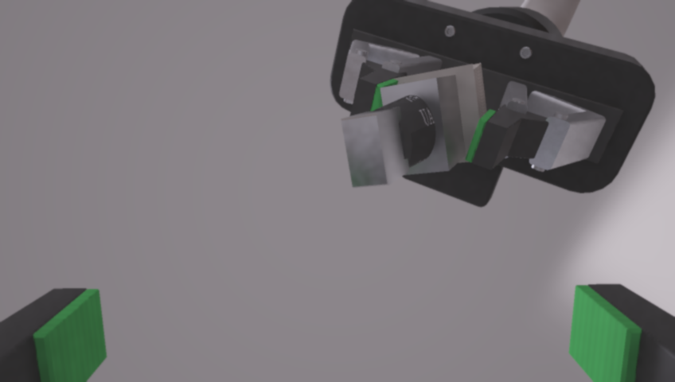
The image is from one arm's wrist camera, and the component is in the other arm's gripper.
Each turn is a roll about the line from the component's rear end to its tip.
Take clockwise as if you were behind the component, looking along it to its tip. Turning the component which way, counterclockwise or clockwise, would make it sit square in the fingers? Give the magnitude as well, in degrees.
counterclockwise, 27°
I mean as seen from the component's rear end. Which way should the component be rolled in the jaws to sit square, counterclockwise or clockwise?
counterclockwise
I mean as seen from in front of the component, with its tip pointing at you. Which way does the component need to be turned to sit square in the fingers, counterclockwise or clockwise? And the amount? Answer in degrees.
clockwise, 27°
